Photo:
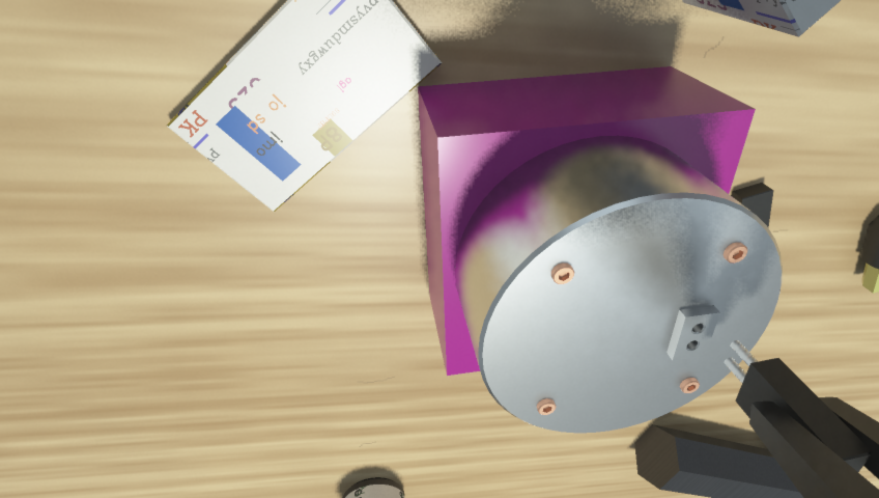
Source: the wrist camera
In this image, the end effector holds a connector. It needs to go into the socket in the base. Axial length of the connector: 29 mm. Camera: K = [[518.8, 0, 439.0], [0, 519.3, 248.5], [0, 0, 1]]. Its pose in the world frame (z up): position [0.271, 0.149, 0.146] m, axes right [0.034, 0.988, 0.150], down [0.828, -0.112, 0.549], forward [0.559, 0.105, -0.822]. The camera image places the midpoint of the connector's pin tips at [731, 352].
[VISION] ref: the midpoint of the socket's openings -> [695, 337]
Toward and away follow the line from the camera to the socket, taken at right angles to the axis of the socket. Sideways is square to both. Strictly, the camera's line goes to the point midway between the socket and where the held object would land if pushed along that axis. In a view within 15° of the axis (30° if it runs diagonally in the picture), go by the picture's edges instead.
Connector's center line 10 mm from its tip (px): [764, 388]
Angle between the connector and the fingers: 21°
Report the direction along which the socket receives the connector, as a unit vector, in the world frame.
[0.00, 0.00, -1.00]
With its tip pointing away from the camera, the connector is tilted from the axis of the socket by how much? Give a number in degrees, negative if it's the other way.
-2
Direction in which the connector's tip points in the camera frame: [-0.19, -0.55, 0.81]
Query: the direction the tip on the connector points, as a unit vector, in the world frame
[-0.01, -0.04, -1.00]
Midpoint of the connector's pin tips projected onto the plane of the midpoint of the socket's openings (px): [714, 332]
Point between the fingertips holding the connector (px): [789, 407]
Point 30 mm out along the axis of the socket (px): [791, 456]
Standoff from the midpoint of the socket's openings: 6 mm
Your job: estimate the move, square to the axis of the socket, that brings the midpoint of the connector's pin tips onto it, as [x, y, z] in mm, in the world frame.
[0.7, -4.2, 0.0]
